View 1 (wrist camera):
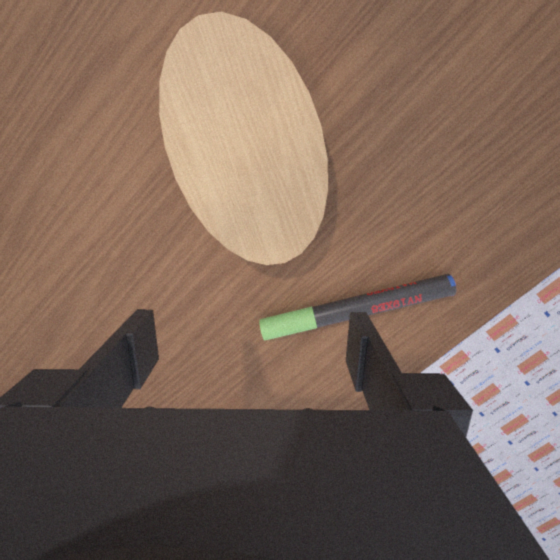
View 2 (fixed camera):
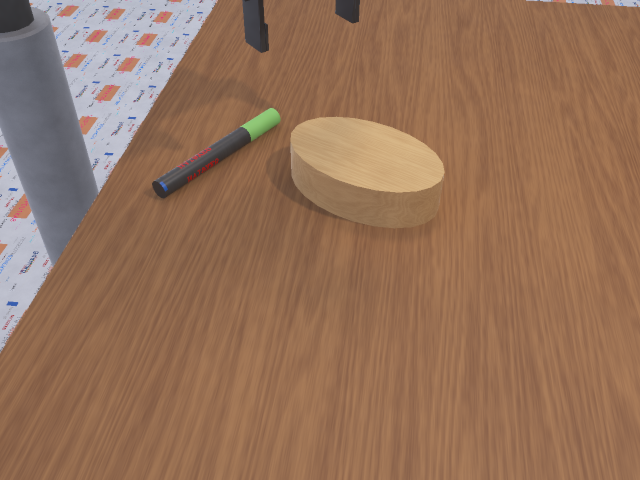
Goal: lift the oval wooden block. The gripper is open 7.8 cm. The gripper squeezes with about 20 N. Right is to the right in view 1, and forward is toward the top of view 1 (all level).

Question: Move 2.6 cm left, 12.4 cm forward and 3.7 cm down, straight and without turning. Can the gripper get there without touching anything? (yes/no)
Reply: yes
